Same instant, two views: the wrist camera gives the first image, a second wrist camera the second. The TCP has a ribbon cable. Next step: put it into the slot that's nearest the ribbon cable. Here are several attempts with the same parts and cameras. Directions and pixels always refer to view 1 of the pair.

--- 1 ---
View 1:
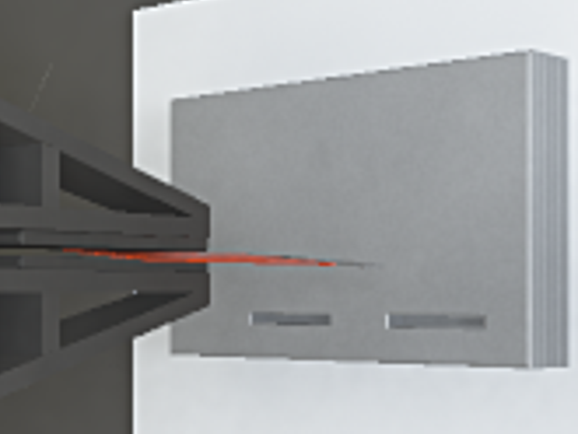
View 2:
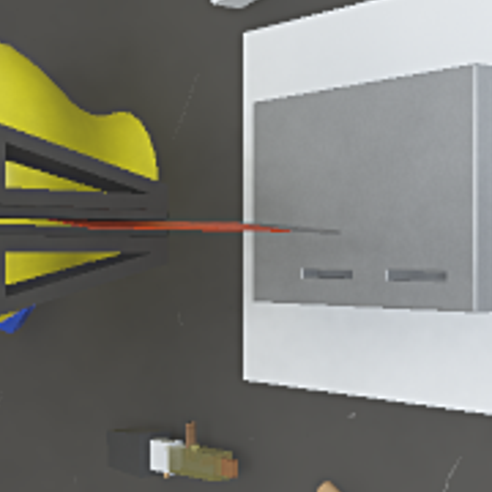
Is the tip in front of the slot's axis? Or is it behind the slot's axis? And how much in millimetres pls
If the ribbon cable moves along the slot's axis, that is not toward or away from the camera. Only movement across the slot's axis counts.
In front, 0.9 mm
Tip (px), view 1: (336, 261)
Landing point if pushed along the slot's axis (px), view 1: (439, 264)

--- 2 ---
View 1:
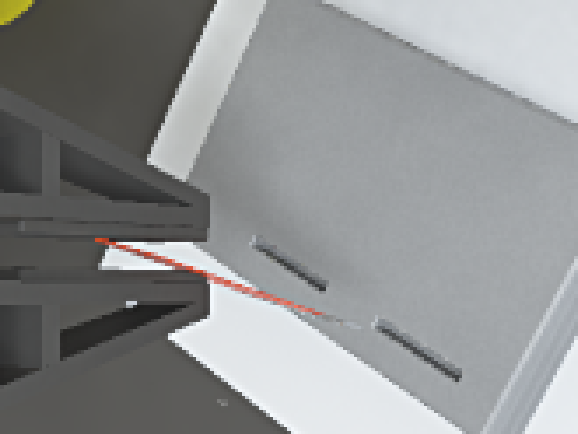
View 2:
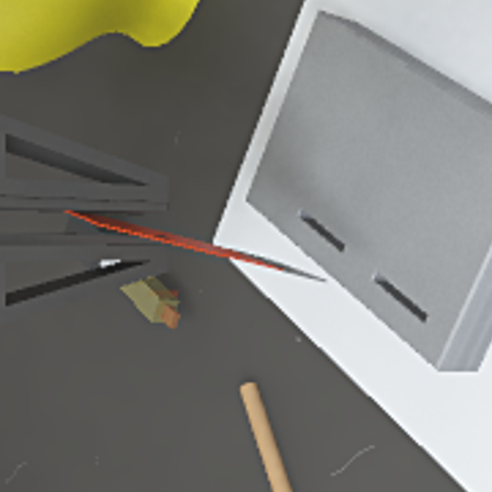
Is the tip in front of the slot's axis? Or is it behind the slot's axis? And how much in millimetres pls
Behind, 2.2 mm
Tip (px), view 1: (317, 315)
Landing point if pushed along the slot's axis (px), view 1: (405, 326)

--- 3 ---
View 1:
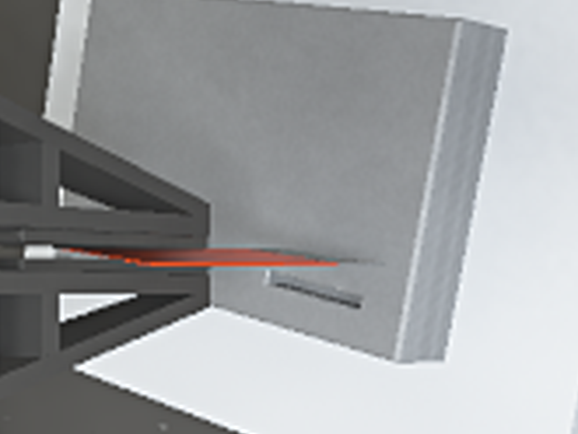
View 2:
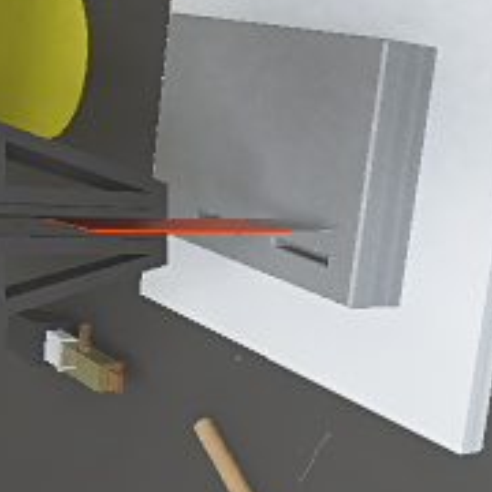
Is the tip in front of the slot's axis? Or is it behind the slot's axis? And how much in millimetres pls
In front, 5.1 mm
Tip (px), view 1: (338, 257)
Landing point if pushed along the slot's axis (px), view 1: (342, 257)

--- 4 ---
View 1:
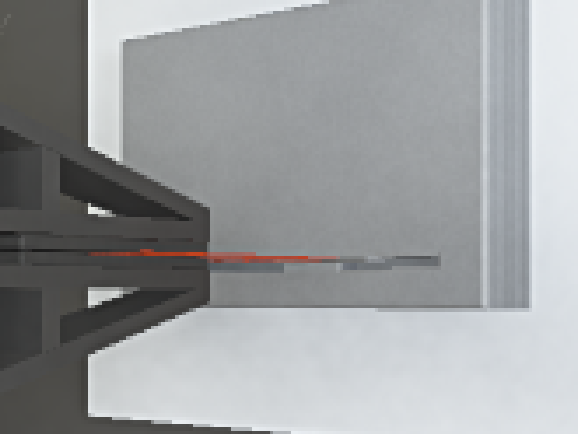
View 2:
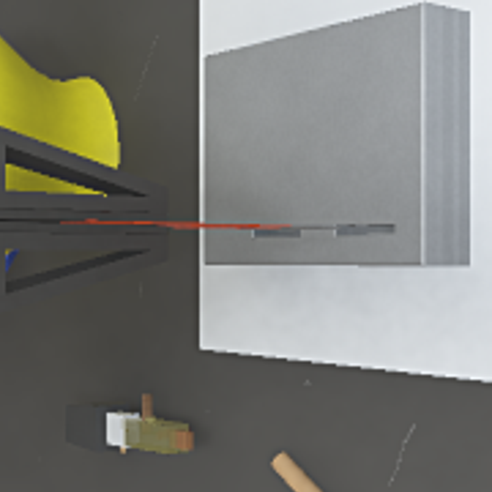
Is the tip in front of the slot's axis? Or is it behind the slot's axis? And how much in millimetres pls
0.0 mm
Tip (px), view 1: (338, 261)
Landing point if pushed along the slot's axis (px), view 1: (387, 262)

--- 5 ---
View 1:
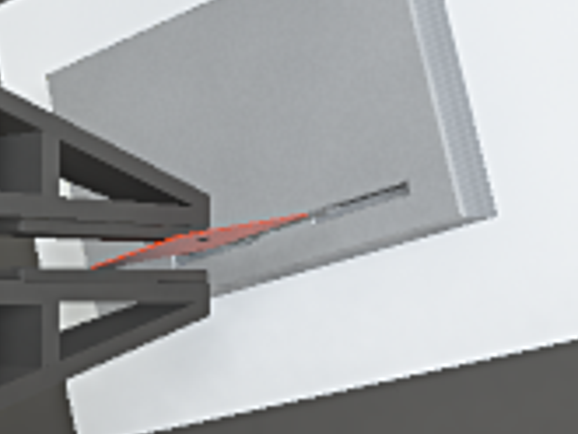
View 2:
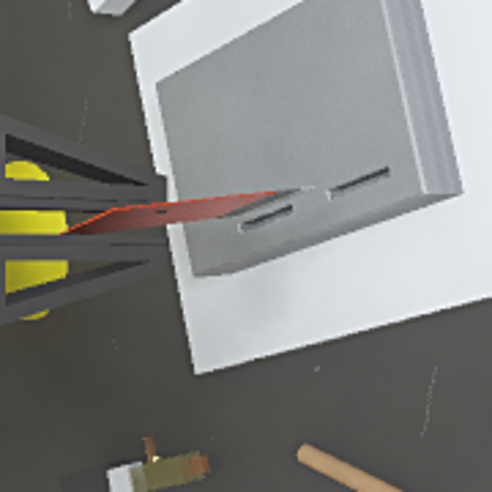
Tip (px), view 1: (290, 224)
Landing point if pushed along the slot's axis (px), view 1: (359, 222)

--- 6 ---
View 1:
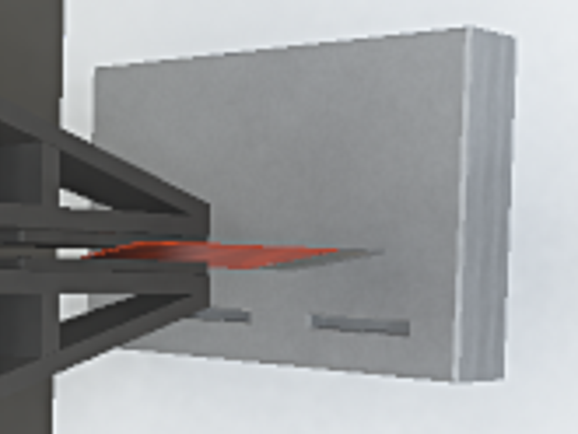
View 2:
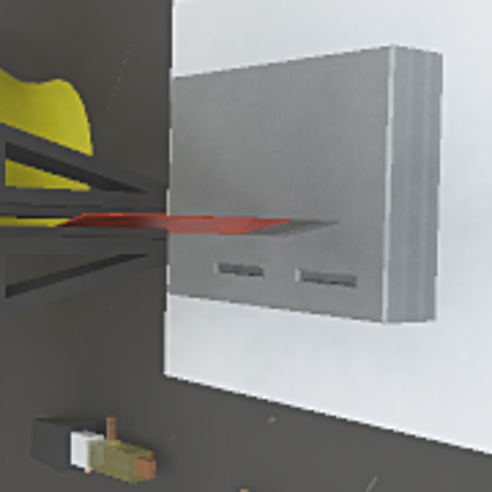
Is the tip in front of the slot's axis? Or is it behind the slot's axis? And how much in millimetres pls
Behind, 2.2 mm
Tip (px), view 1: (339, 260)
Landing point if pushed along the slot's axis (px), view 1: (343, 260)
